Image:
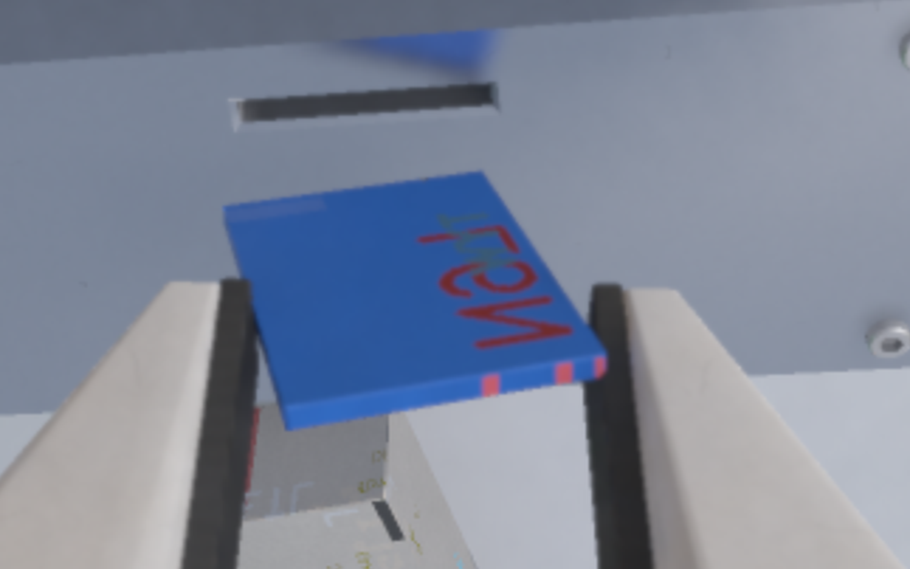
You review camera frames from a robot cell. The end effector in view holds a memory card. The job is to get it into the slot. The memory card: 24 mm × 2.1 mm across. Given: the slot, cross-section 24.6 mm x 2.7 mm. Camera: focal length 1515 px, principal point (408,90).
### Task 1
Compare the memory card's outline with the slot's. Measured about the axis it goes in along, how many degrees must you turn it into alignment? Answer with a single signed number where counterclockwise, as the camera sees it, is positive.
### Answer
+6 degrees

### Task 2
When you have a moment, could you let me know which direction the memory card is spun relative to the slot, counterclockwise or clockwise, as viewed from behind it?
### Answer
Clockwise

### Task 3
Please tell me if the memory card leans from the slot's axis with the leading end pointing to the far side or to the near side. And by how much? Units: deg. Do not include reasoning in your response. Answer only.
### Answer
far side, 17°

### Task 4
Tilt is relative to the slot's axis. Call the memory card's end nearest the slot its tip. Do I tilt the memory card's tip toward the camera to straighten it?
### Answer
Yes.

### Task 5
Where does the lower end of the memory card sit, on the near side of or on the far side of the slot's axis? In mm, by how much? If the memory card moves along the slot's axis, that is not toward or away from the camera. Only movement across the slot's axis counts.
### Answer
far side, 1.6 mm

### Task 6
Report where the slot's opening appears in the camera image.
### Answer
(363,107)

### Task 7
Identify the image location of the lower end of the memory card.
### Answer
(354,197)

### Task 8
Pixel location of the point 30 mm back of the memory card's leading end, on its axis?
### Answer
(442,377)

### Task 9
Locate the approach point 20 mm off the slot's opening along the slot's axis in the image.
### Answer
(352,254)

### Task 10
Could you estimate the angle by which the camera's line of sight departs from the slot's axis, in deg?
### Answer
39°

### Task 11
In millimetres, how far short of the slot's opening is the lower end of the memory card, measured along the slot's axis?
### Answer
11.0 mm

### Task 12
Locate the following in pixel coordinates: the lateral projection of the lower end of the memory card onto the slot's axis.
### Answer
(358,184)
